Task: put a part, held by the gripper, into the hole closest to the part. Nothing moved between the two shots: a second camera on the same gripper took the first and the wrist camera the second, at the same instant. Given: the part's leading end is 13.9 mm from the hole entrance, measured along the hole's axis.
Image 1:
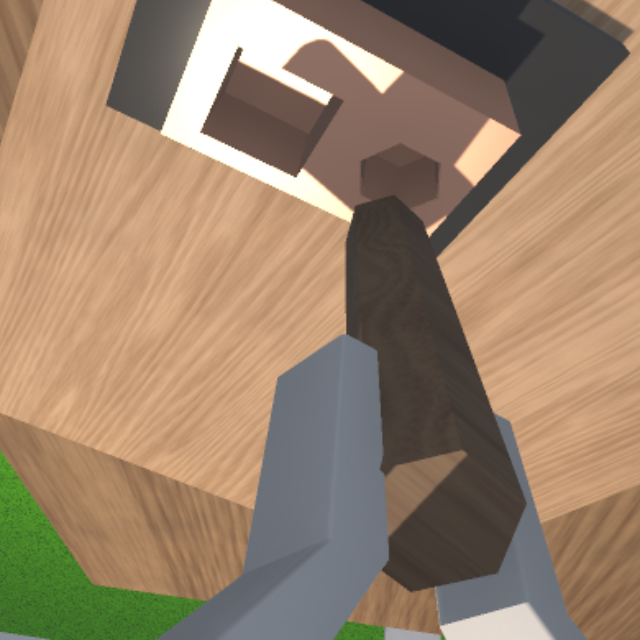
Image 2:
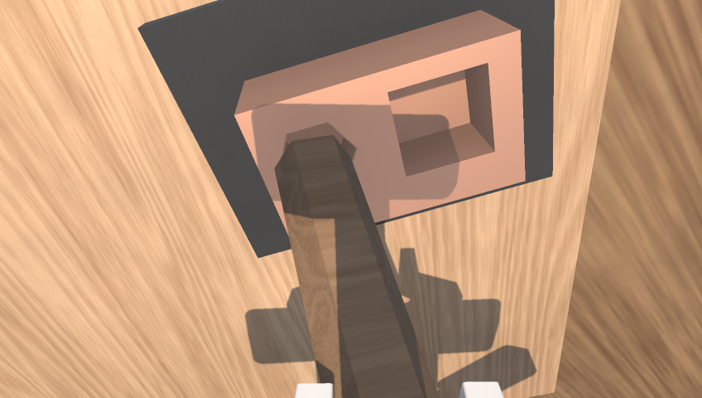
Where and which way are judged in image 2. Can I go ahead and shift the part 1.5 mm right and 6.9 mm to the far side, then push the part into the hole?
No. Swing the part's tail end 8.6 degrees left and 19.0 degrees to the near side, pivoting on its tip. Twist it 14.9 degrees counterclockwise, as seen from its tail end. Then make that move, and slide it straight in.
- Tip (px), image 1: (384, 231)
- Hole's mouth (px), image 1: (399, 181)
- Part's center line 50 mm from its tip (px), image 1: (404, 349)
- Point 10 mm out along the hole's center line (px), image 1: (398, 204)
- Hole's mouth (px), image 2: (318, 160)
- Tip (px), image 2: (313, 162)
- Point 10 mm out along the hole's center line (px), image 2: (319, 176)
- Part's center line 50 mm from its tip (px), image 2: (364, 339)
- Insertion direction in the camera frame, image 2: [-0.11, -0.55, 0.83]
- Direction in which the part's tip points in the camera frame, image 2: [-0.26, -0.77, 0.59]
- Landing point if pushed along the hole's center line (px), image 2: (311, 140)
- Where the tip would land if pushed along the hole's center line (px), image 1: (386, 197)
